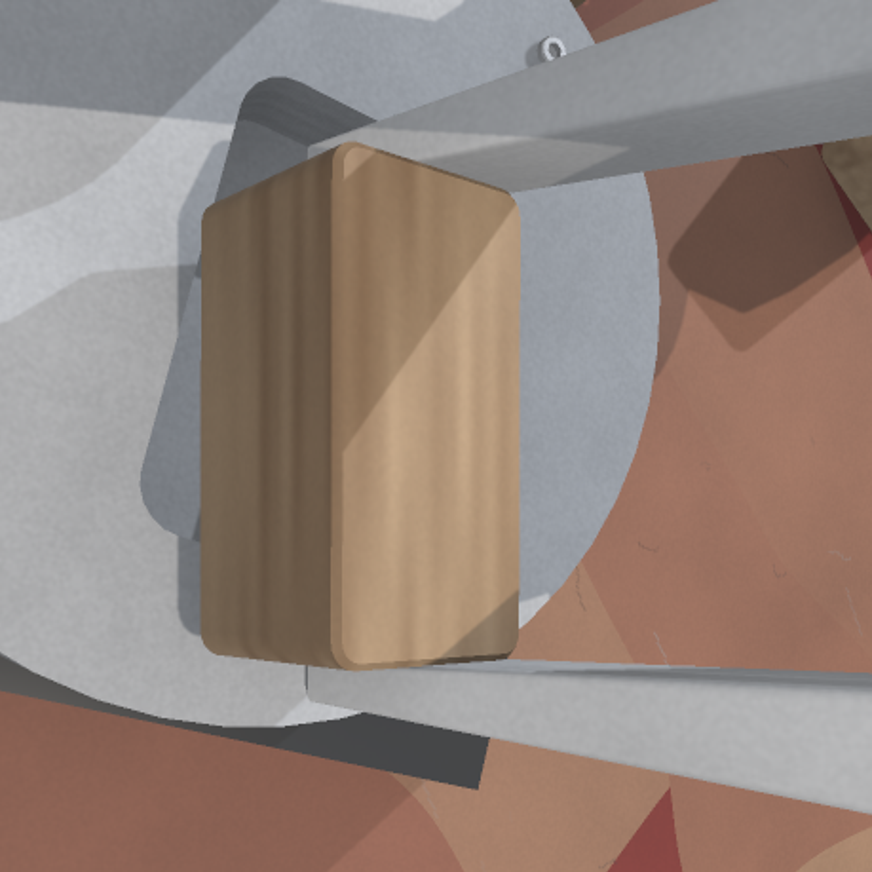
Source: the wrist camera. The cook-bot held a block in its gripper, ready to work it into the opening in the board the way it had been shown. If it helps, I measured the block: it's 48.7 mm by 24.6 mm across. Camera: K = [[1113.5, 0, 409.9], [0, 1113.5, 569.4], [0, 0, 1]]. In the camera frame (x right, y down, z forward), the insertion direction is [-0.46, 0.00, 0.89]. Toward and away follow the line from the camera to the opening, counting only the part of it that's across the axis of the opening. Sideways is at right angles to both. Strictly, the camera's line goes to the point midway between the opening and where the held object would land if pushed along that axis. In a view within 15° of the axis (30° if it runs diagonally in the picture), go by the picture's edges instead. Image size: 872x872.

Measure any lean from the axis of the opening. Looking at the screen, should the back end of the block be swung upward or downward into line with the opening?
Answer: upward

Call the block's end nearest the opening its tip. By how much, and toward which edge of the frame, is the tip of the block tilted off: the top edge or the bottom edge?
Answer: 6° toward the top edge

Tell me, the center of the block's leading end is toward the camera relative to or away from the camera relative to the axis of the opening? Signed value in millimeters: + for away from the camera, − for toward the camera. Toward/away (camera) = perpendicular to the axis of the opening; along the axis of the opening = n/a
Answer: -9

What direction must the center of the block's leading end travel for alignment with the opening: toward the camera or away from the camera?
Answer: Away

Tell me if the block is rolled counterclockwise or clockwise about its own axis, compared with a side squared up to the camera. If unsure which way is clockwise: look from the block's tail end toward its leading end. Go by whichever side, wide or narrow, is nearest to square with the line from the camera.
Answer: Clockwise

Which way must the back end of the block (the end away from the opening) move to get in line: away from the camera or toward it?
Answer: Toward it

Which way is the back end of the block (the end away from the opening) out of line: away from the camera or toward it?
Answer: Away from the camera

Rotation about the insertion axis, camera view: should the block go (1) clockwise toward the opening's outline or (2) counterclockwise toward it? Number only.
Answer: 1

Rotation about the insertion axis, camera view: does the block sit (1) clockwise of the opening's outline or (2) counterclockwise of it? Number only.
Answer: 2
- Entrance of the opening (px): (317, 333)
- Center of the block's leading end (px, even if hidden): (292, 436)
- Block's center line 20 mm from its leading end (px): (407, 419)
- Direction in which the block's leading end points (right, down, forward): [-0.66, 0.00, 0.75]
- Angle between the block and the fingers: 21°
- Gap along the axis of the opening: 3 mm
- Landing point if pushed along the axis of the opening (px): (282, 439)
